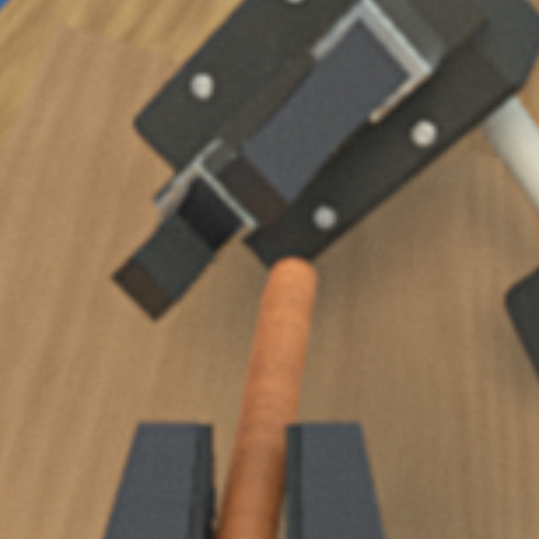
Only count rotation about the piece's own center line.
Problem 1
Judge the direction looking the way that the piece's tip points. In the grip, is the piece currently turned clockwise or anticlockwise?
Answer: Clockwise

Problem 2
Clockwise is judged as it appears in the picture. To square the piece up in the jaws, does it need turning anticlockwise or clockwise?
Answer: Anticlockwise

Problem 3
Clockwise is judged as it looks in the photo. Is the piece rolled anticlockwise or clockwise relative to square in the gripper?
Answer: Clockwise

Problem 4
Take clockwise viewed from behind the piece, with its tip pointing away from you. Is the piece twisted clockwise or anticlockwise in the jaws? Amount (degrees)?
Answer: 17 degrees clockwise
